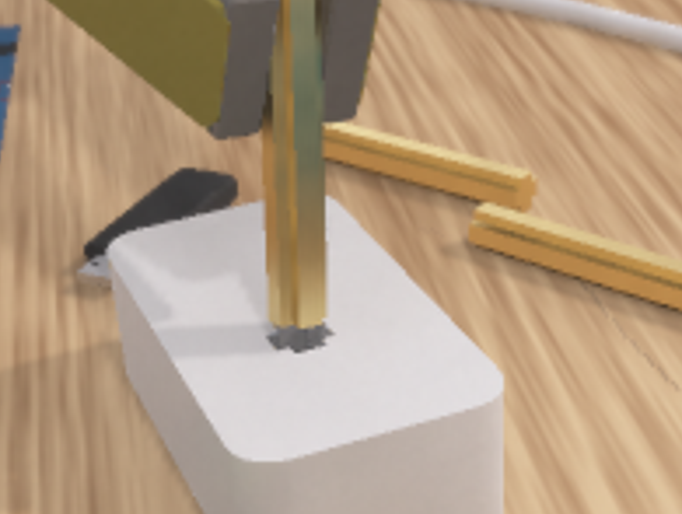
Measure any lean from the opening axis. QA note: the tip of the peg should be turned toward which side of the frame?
Right
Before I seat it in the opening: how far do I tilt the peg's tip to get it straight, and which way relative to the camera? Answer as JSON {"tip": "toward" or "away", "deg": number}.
{"tip": "away", "deg": 11}
